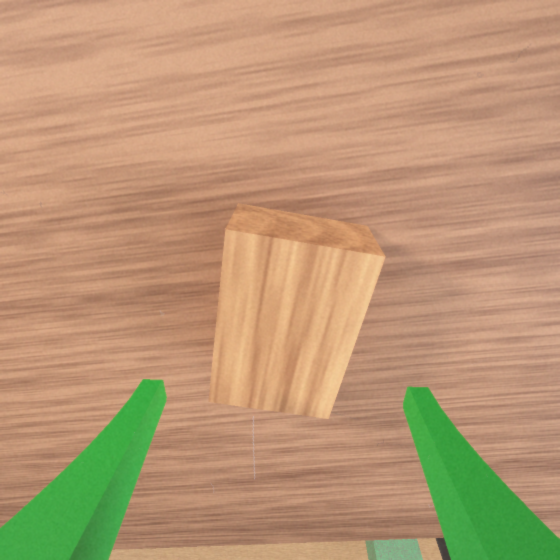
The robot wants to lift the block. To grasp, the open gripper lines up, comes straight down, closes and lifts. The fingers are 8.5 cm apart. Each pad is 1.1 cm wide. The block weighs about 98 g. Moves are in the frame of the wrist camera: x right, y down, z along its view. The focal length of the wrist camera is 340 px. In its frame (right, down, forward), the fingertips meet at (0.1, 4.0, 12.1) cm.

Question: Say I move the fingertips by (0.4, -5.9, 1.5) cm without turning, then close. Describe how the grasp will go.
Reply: It's held firmly, and lifts cleanly.

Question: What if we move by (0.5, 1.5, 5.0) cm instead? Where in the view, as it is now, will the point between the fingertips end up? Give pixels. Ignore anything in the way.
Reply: (293, 389)

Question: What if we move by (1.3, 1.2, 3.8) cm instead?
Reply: (311, 390)
